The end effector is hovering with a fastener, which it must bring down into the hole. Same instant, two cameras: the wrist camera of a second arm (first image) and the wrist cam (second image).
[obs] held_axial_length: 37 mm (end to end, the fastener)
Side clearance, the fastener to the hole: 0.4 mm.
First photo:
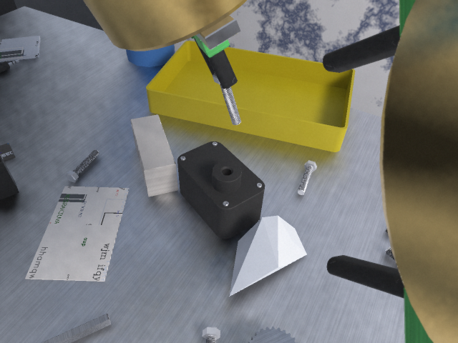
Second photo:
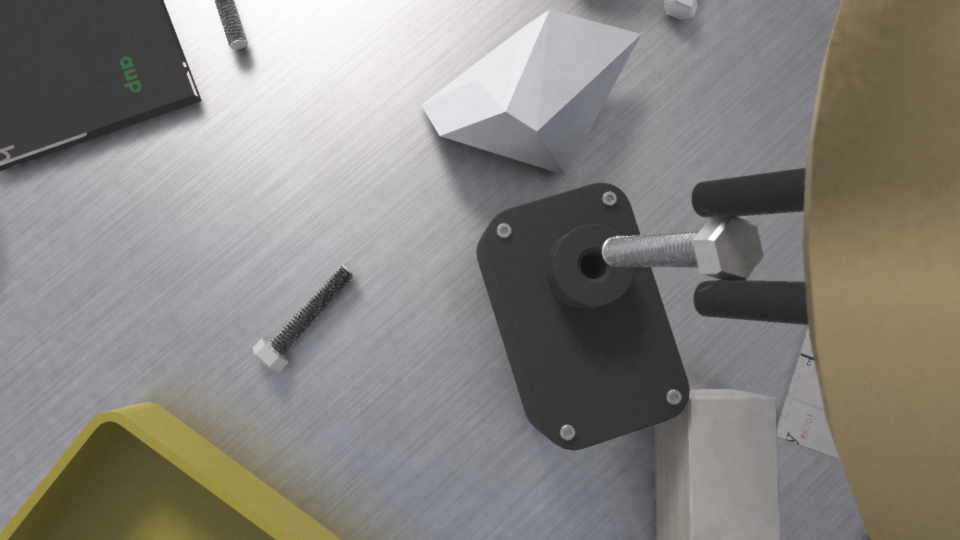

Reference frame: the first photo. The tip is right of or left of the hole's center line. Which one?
Right

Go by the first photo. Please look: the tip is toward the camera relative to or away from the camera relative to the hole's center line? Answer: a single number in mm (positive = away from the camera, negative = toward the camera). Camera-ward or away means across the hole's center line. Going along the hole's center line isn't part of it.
+3.1

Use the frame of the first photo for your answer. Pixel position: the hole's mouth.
x=226, y=170

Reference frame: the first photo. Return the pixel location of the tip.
x=236, y=122

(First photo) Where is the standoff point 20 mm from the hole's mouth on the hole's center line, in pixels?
x=227, y=149

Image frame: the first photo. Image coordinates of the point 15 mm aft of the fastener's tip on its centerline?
x=230, y=103

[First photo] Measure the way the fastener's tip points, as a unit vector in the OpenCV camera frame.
[0.27, 0.68, 0.69]

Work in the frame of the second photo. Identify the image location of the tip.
x=614, y=251

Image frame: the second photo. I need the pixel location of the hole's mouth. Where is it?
x=594, y=265

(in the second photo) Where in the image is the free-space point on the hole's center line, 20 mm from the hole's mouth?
x=615, y=257

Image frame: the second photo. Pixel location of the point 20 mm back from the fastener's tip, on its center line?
x=674, y=250

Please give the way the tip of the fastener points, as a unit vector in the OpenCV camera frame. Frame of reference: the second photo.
[-0.35, -0.01, 0.94]

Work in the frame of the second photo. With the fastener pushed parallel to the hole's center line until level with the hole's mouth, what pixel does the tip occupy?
x=572, y=269

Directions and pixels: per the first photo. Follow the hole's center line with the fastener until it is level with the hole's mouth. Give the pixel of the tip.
x=233, y=168

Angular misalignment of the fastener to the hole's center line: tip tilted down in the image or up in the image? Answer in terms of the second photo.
Up

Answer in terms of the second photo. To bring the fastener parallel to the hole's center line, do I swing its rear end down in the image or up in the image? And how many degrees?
5 degrees up

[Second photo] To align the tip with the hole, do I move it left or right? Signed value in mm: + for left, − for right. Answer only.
-5.6

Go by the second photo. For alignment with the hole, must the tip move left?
No

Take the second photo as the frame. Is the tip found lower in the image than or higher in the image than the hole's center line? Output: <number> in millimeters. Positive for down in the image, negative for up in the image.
+1.1
